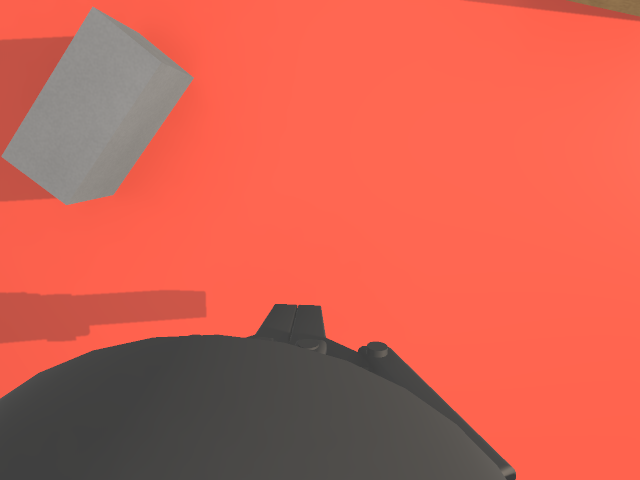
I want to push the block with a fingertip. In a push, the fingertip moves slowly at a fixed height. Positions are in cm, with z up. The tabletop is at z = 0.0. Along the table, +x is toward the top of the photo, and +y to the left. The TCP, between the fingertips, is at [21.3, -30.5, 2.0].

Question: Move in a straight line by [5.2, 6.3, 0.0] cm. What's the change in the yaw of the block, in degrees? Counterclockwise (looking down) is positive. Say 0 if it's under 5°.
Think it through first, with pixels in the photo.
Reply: The push goes from [297, 319] to [65, 138].
In the photo, it goes mostly left.
The center of mass is at [104, 114]. Projected to the push's height, it's at [89, 112].
The push's line passes below the center of mass.
Pushing left, below the center of mass, turns it clockwise.
Answer: -39

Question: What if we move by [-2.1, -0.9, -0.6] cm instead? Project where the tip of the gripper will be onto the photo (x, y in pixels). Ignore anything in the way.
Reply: [327, 373]

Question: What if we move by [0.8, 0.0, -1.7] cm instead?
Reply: [302, 274]

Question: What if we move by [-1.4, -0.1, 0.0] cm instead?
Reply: [302, 362]

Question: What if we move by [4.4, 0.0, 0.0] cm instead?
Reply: [295, 168]

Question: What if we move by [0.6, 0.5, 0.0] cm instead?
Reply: [280, 299]

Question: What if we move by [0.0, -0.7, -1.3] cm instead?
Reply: [321, 304]
